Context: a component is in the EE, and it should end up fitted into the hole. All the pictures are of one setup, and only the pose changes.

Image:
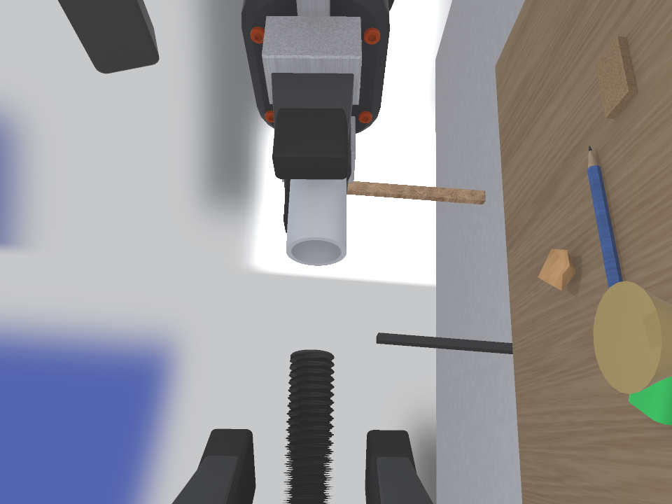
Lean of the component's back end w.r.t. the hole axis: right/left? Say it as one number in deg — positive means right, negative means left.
0
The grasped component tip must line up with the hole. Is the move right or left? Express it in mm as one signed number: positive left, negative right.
0
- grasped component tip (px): (312, 355)
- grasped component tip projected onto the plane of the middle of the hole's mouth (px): (314, 269)

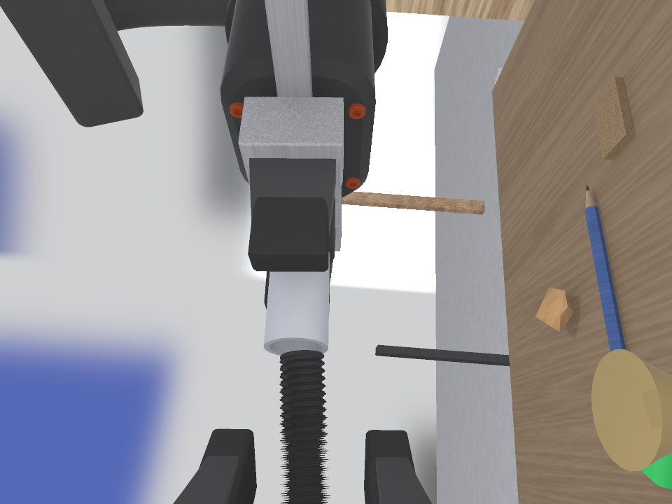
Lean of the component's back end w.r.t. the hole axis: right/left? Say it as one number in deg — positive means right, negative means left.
4
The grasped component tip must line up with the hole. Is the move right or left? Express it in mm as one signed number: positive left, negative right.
2
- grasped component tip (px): (302, 355)
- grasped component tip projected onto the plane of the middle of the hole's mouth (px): (302, 352)
